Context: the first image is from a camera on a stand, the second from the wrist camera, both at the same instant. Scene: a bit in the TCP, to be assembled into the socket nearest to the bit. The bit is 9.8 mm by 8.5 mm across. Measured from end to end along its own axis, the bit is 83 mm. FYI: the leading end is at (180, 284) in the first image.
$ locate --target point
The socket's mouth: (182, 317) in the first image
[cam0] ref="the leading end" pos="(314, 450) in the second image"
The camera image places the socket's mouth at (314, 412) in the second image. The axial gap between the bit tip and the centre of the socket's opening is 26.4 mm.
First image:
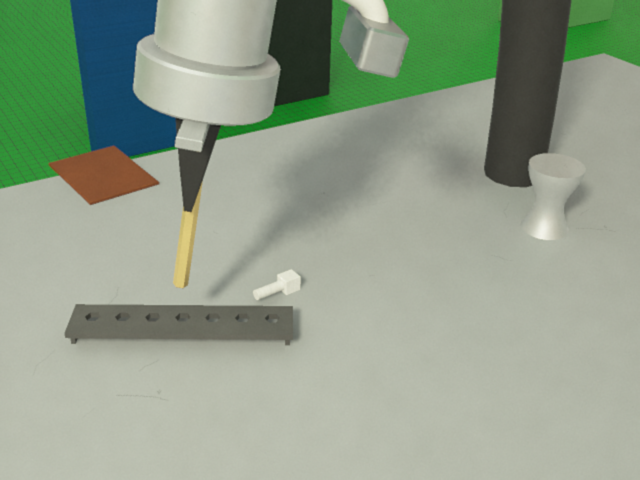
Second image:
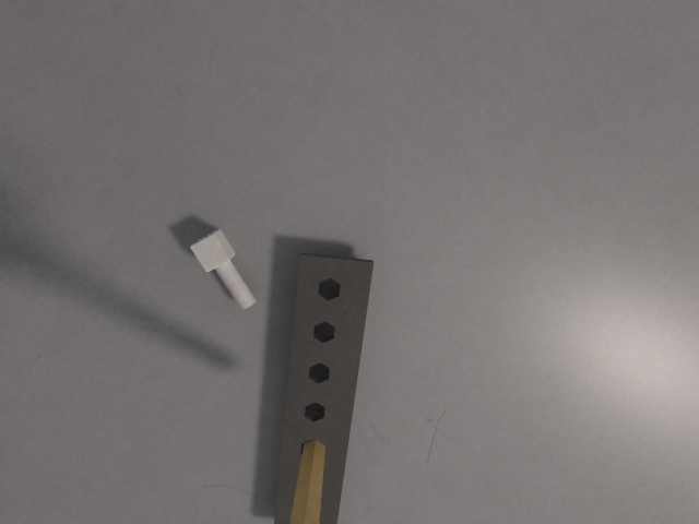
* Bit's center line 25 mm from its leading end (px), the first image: (184, 251)
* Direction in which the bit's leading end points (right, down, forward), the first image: [-0.19, 0.87, 0.45]
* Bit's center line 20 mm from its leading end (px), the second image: (310, 478)
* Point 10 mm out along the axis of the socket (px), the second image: (314, 425)
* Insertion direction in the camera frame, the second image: [-0.07, -0.24, 0.97]
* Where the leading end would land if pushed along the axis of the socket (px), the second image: (314, 411)
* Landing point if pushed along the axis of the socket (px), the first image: (183, 317)
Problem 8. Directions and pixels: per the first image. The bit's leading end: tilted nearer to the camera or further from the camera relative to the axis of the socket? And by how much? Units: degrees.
3° nearer
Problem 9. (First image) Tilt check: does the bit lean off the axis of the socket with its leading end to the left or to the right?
Left
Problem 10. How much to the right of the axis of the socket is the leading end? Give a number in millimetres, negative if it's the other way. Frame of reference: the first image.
0
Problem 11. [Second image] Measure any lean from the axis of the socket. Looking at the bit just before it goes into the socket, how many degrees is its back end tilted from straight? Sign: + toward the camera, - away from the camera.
+10°
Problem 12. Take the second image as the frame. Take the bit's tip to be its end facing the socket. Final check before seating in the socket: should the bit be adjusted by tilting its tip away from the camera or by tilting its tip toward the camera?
It should be adjusted by tilting its tip 10° toward the camera.
